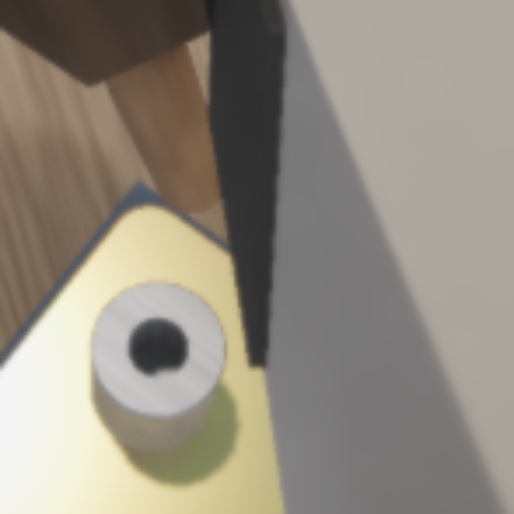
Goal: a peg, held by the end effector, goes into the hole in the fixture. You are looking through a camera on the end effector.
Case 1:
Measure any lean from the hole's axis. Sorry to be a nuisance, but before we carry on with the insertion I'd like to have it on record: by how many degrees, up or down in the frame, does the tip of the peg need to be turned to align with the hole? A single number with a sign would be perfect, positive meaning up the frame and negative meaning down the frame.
-3°
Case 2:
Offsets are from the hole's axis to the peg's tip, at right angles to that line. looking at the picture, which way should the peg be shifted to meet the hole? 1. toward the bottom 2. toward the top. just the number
2
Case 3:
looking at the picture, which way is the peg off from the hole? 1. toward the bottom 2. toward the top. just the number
1
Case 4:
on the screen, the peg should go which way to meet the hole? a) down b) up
b
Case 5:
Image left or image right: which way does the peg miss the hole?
Image left
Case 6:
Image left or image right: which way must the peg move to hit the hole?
Image right
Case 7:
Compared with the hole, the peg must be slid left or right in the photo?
Right
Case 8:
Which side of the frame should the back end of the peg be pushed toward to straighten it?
Right
